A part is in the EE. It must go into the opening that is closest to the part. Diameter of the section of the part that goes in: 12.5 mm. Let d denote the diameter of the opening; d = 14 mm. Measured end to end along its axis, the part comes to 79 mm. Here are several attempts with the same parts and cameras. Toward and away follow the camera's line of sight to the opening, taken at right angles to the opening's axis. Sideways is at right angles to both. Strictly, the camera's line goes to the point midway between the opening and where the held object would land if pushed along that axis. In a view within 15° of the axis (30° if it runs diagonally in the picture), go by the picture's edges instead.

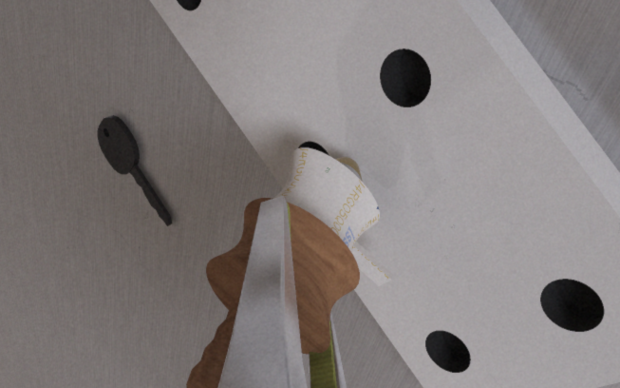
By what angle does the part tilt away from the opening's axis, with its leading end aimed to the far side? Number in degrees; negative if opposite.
5
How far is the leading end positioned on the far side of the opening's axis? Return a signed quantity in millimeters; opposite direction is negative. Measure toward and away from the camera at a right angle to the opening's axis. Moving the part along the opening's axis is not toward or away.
-13.1
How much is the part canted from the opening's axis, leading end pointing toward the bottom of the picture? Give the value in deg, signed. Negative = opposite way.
-20
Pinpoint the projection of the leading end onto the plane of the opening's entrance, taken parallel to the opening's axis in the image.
[352, 164]

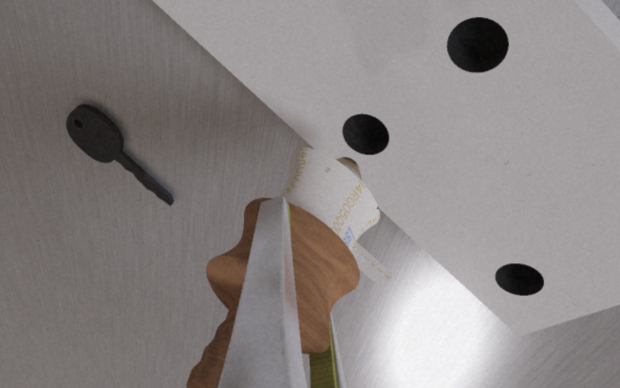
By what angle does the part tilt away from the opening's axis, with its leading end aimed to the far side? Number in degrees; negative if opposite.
0
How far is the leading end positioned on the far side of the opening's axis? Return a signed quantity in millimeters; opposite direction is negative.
0.0
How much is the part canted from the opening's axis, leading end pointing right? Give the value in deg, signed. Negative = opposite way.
0
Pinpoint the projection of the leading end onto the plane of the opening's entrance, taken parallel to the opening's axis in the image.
[365, 134]

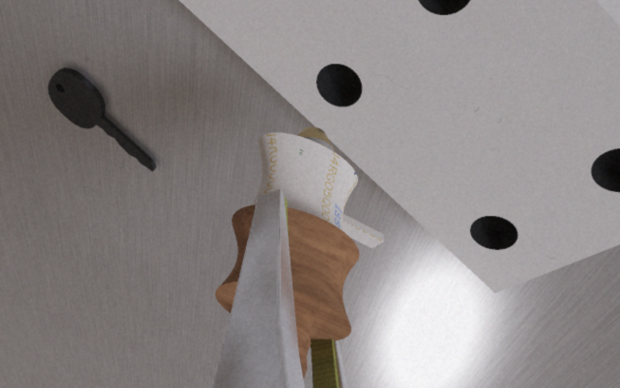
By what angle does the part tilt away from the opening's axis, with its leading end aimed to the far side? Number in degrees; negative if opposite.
-5
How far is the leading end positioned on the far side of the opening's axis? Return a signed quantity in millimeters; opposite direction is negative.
-0.7
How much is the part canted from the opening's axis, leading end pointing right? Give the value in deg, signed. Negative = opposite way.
-18
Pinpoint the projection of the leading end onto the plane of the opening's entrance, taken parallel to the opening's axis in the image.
[344, 87]

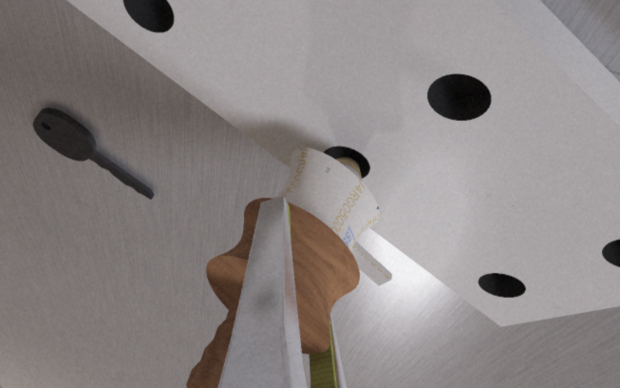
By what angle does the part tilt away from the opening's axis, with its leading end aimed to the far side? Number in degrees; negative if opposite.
11
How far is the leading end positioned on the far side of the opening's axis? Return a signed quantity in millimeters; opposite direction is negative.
-2.6
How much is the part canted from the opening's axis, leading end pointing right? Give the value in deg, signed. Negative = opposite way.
5
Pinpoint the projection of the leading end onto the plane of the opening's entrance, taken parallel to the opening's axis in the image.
[350, 158]

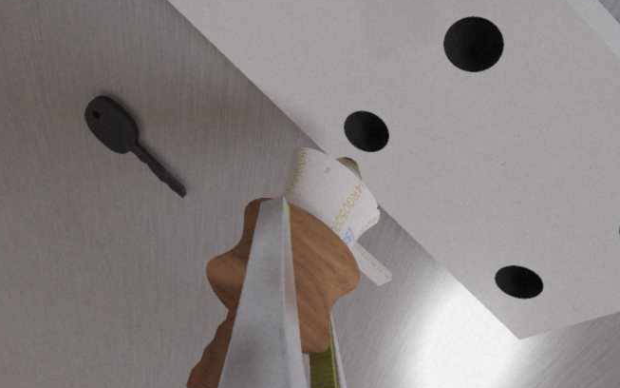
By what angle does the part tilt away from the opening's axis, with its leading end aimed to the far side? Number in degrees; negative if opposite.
2
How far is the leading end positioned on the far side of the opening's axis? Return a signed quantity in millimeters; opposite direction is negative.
-1.2
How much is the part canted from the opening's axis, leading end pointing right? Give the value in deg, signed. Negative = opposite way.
-3
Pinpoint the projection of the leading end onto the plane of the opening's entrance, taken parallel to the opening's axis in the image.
[371, 131]

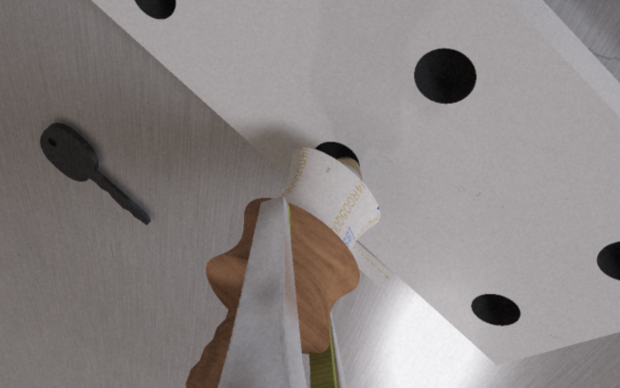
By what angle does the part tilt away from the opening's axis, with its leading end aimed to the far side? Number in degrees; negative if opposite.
0
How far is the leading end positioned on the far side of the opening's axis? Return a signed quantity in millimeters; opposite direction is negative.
-2.8
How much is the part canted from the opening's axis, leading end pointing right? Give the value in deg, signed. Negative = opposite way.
0
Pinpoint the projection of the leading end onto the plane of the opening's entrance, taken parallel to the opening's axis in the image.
[350, 162]

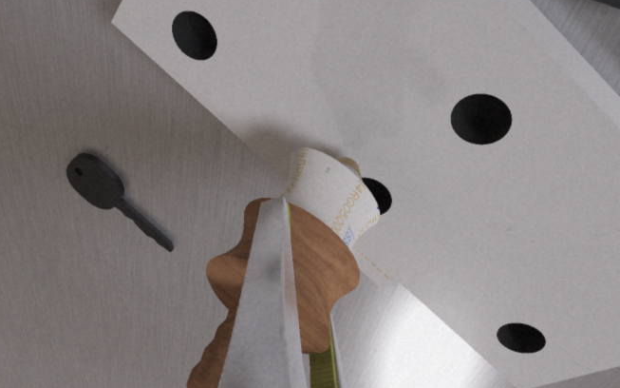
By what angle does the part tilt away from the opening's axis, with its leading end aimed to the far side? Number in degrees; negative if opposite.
-1
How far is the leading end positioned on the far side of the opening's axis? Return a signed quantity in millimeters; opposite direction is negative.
-10.2
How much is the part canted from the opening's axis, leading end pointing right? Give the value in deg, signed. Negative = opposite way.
0
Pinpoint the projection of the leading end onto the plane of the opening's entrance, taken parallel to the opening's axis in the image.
[352, 158]
